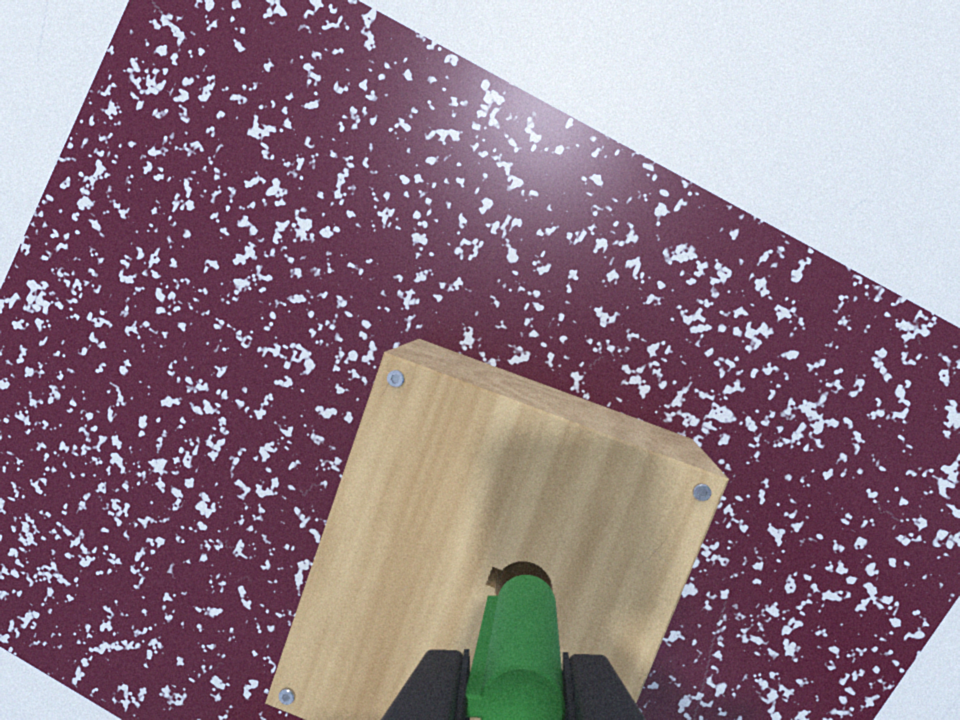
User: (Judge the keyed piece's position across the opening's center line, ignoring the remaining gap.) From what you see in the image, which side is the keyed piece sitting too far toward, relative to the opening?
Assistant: The right
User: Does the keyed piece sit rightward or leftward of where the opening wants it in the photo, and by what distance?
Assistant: Rightward, 1 mm
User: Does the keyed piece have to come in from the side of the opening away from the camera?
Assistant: No
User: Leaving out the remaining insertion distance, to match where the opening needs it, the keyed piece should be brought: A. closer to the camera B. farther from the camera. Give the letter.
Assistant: B
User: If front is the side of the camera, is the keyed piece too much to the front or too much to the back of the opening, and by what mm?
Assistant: Too much to the front, 8 mm.
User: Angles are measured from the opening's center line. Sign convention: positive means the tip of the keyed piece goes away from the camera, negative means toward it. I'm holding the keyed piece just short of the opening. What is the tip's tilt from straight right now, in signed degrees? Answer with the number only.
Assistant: 7.6
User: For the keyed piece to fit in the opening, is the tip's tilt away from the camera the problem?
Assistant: Yes
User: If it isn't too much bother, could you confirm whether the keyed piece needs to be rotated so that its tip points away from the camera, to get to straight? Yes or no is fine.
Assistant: No
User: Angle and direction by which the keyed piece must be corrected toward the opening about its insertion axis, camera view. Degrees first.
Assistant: 19.5° clockwise
